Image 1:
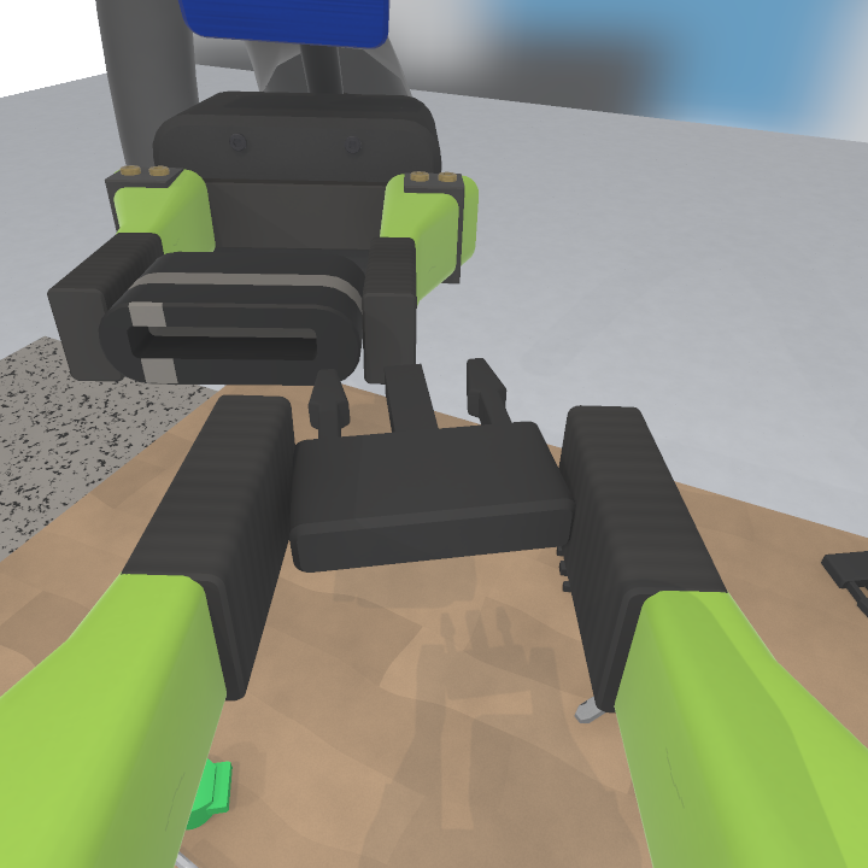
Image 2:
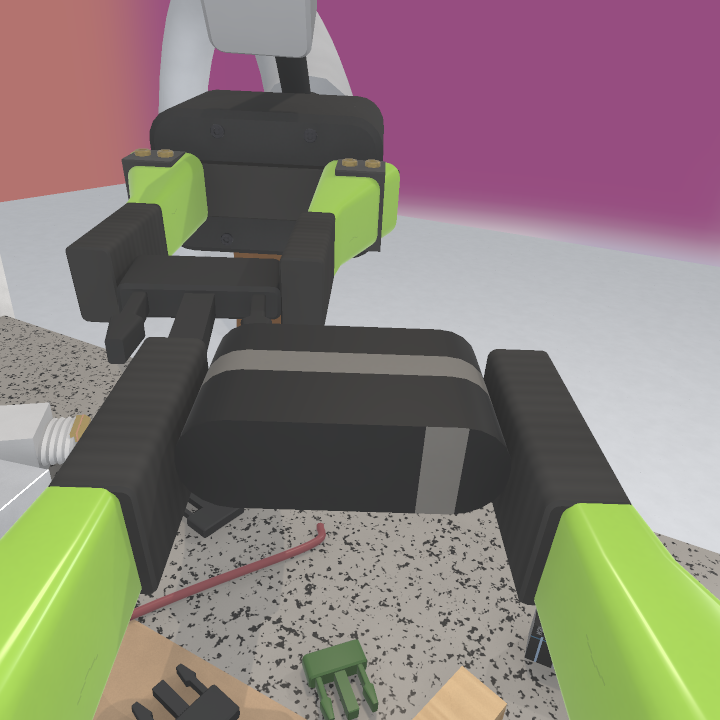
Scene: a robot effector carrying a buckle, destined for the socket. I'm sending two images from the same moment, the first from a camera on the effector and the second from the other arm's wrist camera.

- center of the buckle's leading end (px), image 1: (402, 377)
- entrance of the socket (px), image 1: (223, 343)
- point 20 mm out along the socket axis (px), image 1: (195, 396)
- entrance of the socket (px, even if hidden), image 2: (353, 361)
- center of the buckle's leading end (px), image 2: (185, 352)
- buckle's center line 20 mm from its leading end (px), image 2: (198, 309)
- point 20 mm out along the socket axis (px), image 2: (354, 313)
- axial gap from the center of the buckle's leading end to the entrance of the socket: 6.6 mm
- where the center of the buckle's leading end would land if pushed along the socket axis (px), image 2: (177, 369)
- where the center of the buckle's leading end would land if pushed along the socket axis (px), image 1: (403, 361)
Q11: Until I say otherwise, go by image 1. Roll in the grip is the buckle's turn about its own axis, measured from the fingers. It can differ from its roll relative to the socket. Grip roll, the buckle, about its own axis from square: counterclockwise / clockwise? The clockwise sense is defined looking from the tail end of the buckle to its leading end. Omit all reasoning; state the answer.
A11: counterclockwise
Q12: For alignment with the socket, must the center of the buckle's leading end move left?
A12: yes
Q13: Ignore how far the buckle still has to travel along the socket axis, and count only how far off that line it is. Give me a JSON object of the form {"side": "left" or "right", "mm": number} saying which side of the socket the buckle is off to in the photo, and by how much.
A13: {"side": "right", "mm": 33.7}
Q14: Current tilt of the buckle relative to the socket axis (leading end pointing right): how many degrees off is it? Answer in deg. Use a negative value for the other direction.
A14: -6.4
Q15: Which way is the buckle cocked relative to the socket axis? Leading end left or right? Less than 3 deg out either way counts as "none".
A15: left
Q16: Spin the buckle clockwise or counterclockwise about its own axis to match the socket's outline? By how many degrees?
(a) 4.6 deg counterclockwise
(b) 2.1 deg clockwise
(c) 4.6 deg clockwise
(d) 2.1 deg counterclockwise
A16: b
